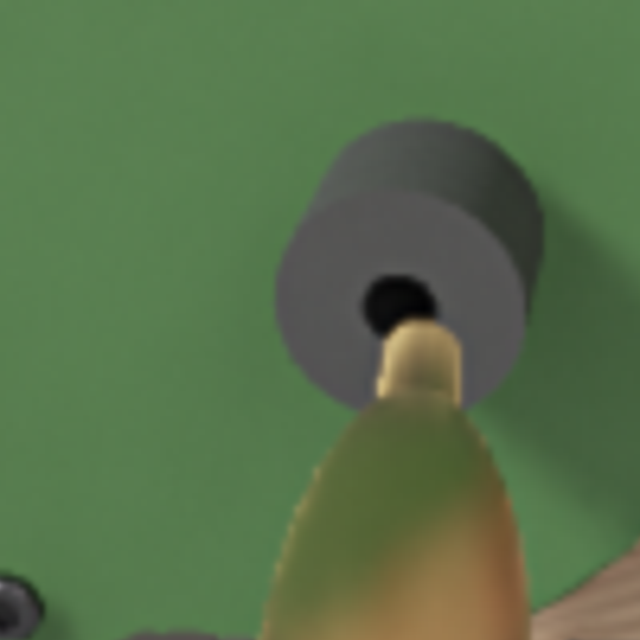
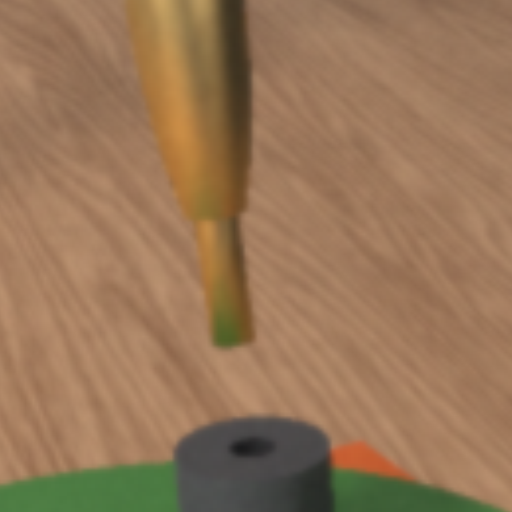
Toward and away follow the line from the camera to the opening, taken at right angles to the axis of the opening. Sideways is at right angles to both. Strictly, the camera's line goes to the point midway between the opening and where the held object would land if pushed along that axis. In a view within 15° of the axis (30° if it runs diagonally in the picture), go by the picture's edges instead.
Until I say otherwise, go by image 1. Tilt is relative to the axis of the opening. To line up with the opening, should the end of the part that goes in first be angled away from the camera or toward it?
toward

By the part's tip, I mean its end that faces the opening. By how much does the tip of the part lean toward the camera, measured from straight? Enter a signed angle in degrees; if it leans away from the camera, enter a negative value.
-6°

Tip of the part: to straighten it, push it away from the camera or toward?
Toward

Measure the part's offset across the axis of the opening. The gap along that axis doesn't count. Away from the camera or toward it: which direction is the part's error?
Toward the camera.

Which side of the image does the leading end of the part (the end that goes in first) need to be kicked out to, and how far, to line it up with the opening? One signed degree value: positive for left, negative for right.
-4°

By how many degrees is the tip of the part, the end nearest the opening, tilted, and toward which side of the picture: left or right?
4° to the left

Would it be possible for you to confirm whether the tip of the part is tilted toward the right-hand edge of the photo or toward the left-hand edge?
It is tilted toward the left-hand edge.

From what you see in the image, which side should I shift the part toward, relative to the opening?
The left

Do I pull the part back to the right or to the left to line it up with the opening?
left

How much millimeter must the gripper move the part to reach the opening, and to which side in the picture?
3 mm to the left
